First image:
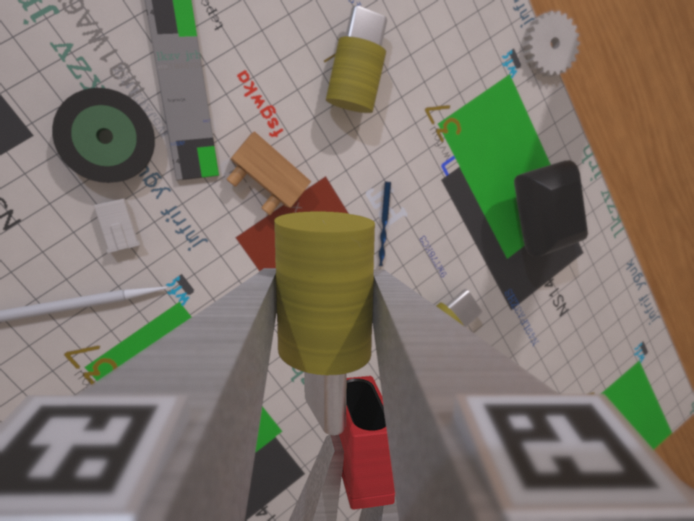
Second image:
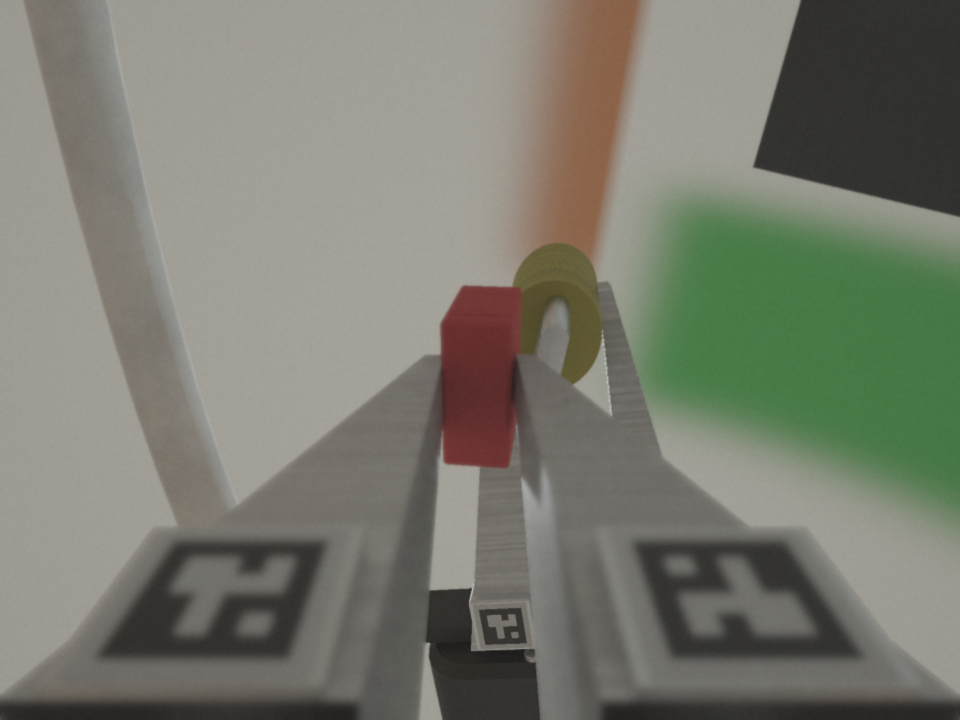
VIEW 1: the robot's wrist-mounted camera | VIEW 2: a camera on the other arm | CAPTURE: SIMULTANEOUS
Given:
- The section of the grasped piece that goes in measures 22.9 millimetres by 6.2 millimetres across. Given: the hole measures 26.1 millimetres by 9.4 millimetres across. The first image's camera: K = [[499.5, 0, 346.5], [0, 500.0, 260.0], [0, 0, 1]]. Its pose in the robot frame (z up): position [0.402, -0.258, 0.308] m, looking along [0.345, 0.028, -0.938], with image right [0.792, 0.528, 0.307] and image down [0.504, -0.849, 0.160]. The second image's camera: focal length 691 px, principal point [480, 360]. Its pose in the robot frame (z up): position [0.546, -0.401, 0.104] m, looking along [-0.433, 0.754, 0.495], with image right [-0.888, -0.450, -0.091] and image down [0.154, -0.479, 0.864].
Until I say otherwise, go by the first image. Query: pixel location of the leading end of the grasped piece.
[324, 413]

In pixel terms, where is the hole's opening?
[363, 402]

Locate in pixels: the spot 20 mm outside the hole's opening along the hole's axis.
[365, 341]

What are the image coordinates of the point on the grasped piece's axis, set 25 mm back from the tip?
[324, 330]

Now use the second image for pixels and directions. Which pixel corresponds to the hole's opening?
[490, 351]

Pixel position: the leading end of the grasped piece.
[547, 371]

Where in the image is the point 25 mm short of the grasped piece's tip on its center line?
[550, 330]

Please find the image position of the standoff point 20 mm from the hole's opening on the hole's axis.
[499, 322]

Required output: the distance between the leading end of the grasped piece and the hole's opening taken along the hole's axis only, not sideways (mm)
0.7

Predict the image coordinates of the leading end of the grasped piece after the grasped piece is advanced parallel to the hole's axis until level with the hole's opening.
[547, 372]

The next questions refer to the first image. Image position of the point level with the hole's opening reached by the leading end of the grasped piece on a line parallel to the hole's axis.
[324, 415]

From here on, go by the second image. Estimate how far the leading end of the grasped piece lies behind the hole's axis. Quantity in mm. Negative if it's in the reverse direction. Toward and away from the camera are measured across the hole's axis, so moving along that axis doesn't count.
2.2

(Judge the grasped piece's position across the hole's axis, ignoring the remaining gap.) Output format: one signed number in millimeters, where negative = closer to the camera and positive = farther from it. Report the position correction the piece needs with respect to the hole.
-2.2

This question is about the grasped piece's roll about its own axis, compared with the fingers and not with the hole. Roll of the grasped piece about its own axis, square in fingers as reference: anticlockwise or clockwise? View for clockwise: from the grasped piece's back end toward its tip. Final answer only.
anticlockwise

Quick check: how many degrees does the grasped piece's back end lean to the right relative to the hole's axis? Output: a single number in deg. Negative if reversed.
-1

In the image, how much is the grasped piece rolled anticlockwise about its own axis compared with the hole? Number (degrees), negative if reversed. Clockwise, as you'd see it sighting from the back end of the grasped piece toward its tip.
10

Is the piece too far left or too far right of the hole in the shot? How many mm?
Right, 13.1 mm

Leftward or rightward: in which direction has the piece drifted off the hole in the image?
Rightward

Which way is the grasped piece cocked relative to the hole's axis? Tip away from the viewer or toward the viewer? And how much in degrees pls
3 deg away

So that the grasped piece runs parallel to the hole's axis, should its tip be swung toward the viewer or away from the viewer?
toward
